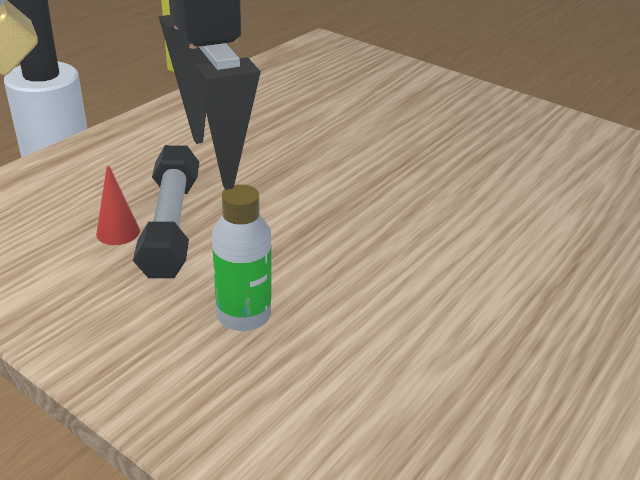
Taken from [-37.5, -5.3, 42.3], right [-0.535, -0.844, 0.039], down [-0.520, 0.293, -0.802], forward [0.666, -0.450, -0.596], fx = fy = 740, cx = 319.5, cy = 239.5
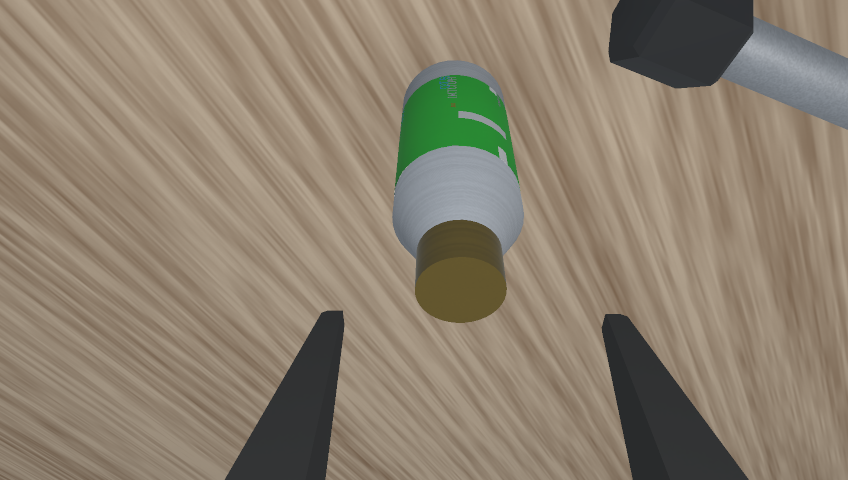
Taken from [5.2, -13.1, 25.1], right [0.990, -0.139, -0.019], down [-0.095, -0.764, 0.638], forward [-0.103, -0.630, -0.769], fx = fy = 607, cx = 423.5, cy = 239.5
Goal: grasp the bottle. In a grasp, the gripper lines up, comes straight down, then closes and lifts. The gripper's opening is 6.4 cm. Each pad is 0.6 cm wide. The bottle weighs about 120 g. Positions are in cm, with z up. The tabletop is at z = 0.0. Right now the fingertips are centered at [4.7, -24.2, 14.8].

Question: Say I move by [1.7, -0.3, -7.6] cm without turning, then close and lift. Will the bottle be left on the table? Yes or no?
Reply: Yes

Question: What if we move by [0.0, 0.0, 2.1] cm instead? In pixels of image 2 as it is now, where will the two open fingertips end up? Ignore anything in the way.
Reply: [331, 389] and [623, 393]

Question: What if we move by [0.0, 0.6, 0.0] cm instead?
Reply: [337, 300] and [604, 303]

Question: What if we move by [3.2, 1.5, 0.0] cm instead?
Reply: [464, 262] and [749, 265]
